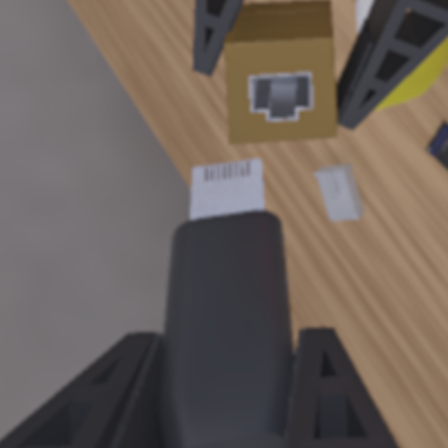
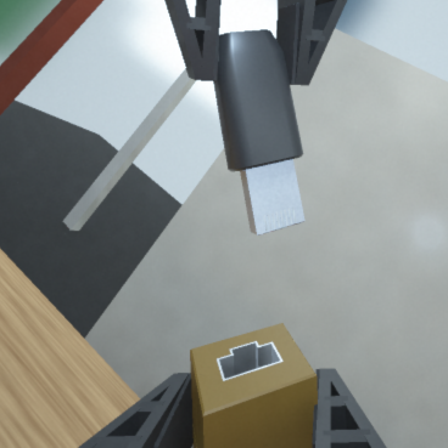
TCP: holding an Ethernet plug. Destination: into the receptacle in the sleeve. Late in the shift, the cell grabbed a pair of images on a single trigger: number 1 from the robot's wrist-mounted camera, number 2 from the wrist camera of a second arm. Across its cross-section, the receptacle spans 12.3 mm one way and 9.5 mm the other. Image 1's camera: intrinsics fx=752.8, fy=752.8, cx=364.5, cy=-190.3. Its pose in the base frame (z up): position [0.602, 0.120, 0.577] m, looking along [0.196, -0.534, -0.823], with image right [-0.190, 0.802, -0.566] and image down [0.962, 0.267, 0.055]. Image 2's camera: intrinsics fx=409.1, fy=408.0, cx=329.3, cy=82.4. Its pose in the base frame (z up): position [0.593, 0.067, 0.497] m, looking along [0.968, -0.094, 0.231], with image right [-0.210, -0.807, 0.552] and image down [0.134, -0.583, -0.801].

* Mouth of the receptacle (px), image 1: [281, 92]
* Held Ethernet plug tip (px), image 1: [228, 177]
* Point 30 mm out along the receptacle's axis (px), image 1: [273, 176]
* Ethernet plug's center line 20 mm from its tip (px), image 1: [228, 275]
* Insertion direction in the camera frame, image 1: [-0.07, -0.11, 0.99]
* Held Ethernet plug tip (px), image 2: [277, 227]
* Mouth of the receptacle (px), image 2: [249, 360]
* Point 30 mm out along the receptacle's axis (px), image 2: [244, 225]
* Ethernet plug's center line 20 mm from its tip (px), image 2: [262, 143]
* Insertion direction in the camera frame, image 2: [0.04, 1.00, -0.03]
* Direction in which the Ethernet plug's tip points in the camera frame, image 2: [0.20, 0.97, -0.13]
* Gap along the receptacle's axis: 28 mm
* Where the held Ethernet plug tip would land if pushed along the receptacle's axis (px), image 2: [282, 347]
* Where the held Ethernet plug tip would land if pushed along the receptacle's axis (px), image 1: [243, 98]
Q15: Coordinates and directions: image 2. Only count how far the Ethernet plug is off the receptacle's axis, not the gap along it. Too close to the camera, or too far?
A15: Too far.
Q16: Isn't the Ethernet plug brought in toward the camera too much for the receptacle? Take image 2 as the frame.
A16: No
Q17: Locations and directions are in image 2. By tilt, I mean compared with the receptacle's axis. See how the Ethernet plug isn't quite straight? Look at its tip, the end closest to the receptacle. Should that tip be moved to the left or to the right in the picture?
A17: Left
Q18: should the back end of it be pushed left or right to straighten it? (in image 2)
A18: right
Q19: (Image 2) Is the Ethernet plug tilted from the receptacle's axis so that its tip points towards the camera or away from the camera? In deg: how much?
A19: 7° towards
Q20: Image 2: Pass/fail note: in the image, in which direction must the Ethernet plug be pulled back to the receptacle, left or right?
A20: Left
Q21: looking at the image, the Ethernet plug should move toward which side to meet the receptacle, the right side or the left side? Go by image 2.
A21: the left side
